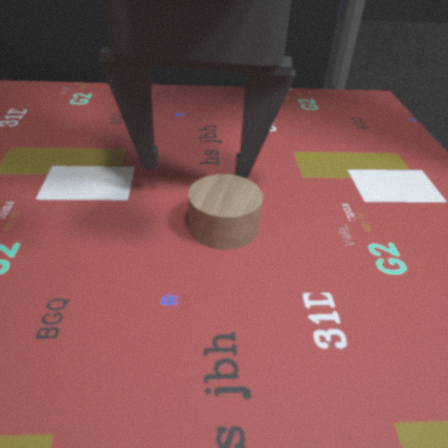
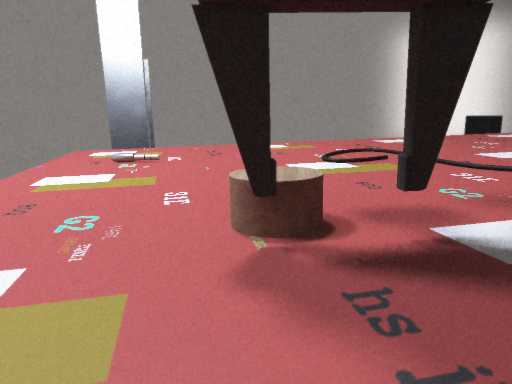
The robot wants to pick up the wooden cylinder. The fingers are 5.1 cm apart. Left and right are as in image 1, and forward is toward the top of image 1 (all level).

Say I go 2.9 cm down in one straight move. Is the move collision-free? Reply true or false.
false
